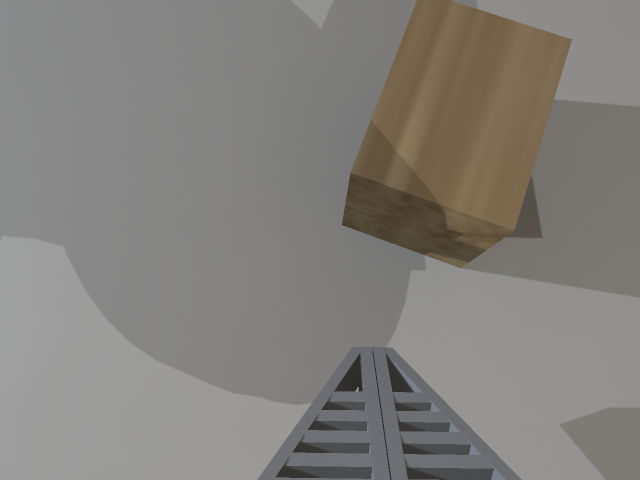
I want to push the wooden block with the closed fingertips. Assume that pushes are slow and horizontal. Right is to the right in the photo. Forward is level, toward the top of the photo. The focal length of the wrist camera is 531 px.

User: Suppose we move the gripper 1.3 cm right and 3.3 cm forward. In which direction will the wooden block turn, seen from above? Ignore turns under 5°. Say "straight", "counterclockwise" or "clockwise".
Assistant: straight

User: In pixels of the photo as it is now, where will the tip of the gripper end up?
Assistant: (428, 198)

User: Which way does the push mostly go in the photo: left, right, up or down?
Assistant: up
